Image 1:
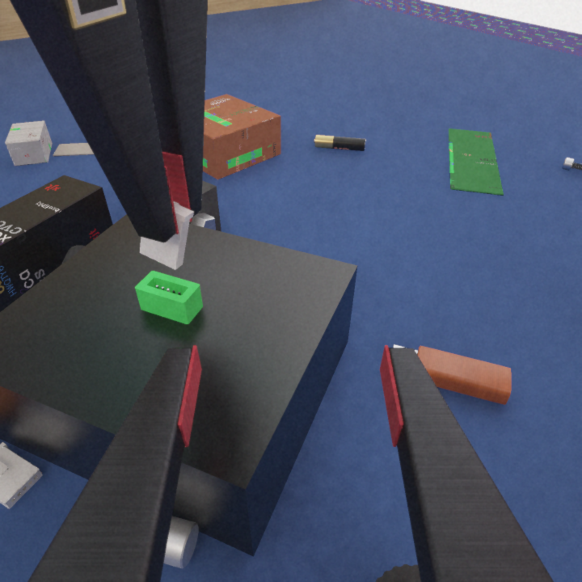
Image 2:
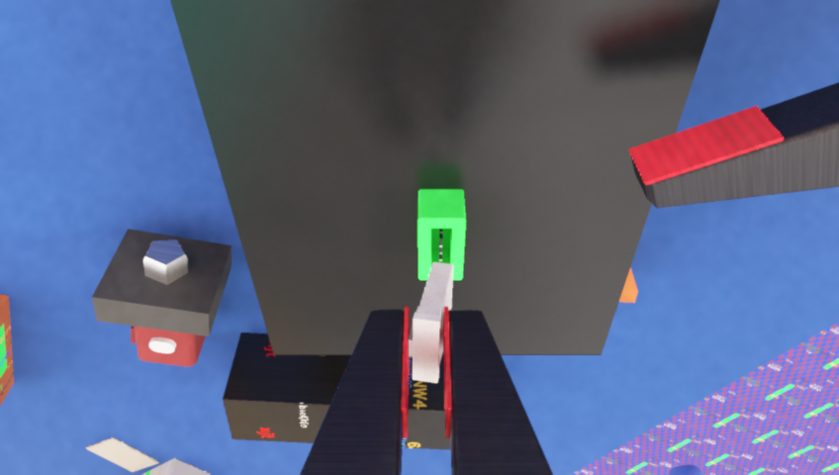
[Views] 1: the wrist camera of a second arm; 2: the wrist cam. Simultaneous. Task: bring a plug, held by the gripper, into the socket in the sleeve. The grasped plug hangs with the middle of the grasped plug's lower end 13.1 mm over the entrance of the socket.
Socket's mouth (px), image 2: [441, 250]
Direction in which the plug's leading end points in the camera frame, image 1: [-0.26, 0.78, 0.57]
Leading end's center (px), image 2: [442, 289]
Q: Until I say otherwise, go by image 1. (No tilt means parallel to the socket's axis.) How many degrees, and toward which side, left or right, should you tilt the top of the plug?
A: 16 degrees, left
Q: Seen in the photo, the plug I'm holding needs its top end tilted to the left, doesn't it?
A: Yes
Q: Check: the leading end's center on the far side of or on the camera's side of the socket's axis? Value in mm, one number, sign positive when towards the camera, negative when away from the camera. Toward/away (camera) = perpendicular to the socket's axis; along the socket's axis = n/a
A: -0.1
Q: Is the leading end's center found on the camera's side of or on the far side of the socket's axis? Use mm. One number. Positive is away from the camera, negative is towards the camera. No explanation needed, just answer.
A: 0.1
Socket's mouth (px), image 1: [167, 286]
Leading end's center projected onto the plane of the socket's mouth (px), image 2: [441, 251]
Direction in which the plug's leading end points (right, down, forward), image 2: [0.18, -0.52, 0.84]
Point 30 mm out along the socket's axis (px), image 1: [152, 219]
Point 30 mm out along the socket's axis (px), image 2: [443, 346]
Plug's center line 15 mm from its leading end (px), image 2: [431, 329]
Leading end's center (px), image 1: [161, 258]
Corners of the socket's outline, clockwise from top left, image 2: [431, 227], [452, 227], [450, 271], [430, 271]
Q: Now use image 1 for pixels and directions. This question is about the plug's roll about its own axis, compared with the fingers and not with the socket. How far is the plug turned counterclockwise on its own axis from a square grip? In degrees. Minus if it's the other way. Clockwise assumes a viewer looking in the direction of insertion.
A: -1
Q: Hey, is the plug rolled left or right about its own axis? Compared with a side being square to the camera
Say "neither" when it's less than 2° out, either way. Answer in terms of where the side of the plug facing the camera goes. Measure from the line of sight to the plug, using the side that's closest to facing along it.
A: Left
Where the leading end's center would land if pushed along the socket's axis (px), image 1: [167, 286]
